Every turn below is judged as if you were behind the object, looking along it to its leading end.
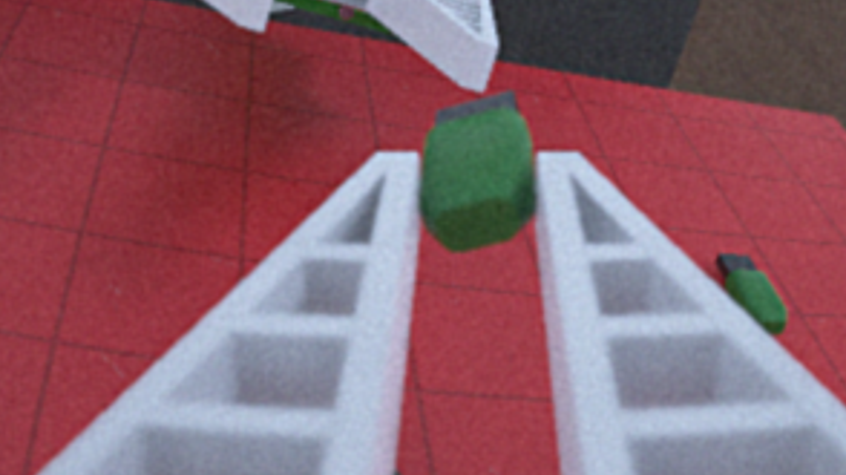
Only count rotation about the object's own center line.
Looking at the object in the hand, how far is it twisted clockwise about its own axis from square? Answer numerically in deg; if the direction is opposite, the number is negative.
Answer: -16
